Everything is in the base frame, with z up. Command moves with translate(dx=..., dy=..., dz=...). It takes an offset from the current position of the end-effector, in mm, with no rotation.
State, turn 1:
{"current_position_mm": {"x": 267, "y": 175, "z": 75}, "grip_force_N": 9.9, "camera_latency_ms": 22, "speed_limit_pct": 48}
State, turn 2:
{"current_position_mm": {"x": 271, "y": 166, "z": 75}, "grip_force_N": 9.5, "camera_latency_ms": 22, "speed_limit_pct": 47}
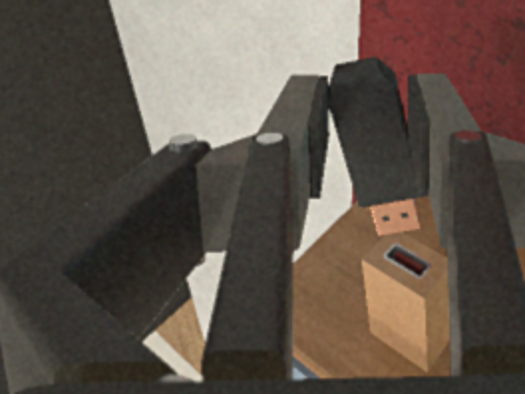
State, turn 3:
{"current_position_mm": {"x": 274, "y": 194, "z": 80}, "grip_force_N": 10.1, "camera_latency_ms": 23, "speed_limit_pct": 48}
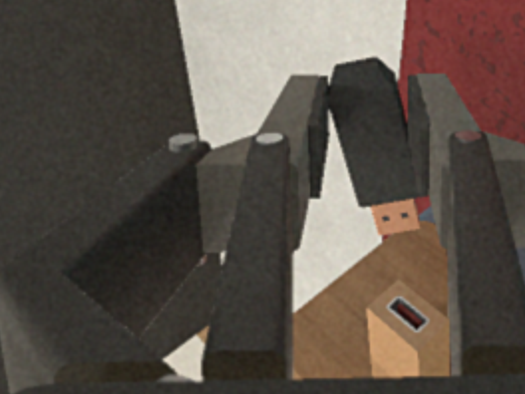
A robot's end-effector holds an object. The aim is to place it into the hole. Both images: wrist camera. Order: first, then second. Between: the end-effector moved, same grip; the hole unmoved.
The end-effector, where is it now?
{"x": 274, "y": 194, "z": 80}
